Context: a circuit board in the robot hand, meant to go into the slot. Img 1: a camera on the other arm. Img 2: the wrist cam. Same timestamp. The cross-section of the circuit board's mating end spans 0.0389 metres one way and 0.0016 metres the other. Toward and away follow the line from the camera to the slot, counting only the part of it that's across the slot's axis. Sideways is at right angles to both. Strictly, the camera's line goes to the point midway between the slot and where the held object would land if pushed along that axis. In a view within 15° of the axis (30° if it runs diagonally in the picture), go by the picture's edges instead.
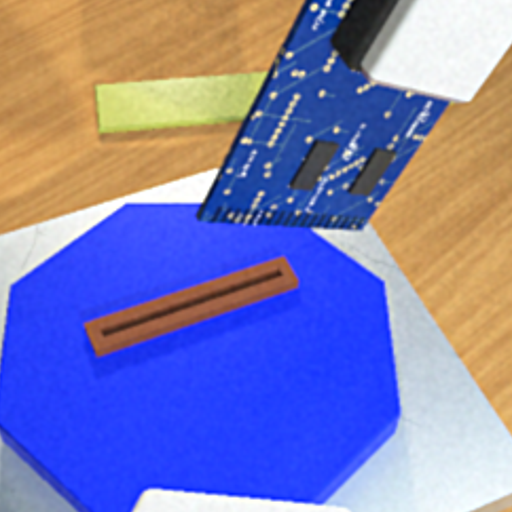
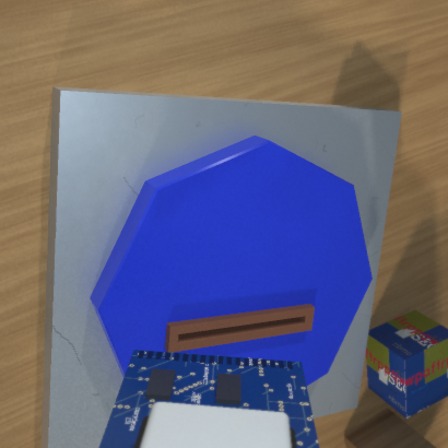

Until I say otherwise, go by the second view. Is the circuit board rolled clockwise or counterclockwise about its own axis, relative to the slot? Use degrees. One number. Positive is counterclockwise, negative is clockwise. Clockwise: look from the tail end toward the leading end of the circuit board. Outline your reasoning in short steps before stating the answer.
Across its leading end, its midline runs from (134, 352) to (300, 364)
Matched to the slot, that would run from (134, 352) to (300, 364)
So it's rolled about 0°
Answer: 0

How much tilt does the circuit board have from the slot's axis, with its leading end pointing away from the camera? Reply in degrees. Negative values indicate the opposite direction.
20

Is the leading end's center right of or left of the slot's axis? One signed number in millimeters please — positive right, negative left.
-10.0

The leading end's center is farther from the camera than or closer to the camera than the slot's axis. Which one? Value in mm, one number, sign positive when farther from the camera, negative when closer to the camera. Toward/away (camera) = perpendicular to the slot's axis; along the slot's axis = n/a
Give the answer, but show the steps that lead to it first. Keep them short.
The second view: leading end at (218, 358), slot at (246, 328)
The first view: leading end at (283, 224), slot at (193, 301)
Let g be the gap along the axis, d the offset away from the second view's camera, and s the offset to the right in the second view
s ≈ -10.0 mm
In the second view it looks -0.3 mm out along the axis: 0.63 g + 0.78 d + 0.04 s = -0.3
In the first view it looks 18.1 mm across the axis (right is positive): -0.89 d - 0.46 s = 18.1
Solving: g = 18.9 mm, d = -15.2 mm
Answer: -15.2

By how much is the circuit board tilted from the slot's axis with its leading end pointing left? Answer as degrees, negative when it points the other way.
-19

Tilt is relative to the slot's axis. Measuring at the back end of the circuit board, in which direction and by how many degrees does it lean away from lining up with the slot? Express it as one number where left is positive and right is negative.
+19°
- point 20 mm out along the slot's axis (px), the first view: (187, 235)
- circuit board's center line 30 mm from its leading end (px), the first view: (363, 91)
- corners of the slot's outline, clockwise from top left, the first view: (99, 328), (278, 268), (282, 275), (103, 336)
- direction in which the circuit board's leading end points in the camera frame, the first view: [-0.45, 0.58, 0.68]
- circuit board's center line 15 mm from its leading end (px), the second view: (215, 393)
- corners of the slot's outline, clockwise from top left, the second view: (179, 334), (306, 316), (305, 323), (178, 342)
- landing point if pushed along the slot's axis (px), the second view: (186, 323)
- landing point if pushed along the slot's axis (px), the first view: (280, 287)
